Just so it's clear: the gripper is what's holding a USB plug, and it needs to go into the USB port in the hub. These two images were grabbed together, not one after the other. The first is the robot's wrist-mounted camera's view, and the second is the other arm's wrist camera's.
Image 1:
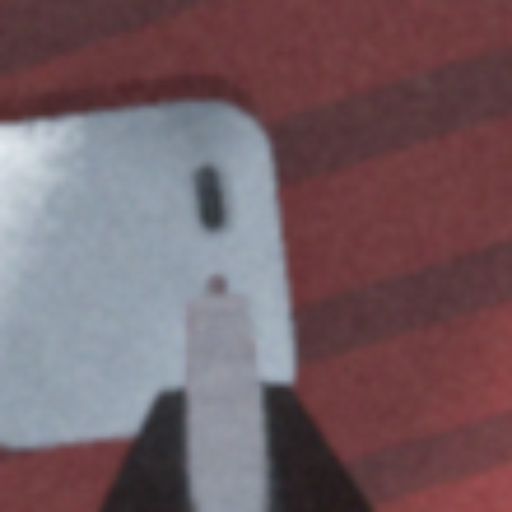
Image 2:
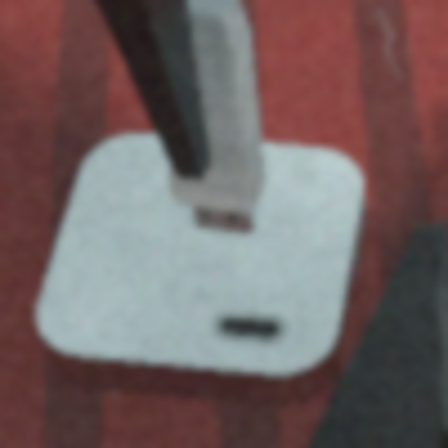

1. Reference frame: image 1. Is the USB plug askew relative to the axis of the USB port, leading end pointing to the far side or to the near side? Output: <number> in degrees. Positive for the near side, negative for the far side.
0.0
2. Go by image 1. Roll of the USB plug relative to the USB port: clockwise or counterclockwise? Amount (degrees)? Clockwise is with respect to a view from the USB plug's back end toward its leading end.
4.0° clockwise
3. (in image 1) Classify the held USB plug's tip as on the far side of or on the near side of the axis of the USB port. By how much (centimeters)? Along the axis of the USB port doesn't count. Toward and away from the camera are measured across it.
0.15 cm to the far side
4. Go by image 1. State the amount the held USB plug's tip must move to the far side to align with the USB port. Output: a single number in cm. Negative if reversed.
-0.15
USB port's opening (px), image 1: (209, 198)
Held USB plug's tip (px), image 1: (218, 306)
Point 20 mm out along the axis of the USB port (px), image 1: (214, 281)
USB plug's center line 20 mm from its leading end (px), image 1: (224, 413)
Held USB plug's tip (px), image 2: (224, 225)
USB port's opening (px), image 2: (250, 327)
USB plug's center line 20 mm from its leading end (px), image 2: (209, 122)
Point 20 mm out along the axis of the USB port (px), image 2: (237, 238)
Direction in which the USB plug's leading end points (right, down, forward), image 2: [-0.04, 0.62, 0.78]
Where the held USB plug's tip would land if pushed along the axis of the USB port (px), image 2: (239, 326)
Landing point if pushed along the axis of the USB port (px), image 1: (212, 209)
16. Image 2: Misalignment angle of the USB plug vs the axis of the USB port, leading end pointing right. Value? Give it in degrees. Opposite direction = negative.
0.0
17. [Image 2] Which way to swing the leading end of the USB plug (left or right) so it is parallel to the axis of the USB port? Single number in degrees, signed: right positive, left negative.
0.0
